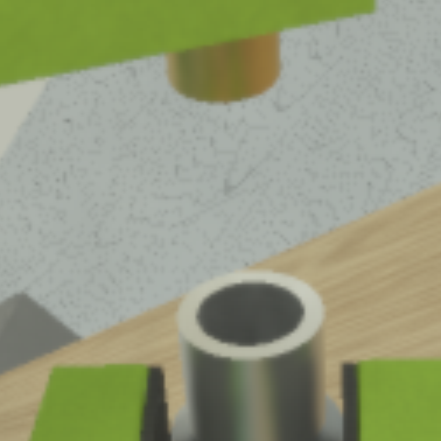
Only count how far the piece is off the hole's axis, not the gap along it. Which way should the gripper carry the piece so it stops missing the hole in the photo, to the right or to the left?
It should carry it to the right.
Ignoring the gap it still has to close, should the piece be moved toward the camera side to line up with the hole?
No
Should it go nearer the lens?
No
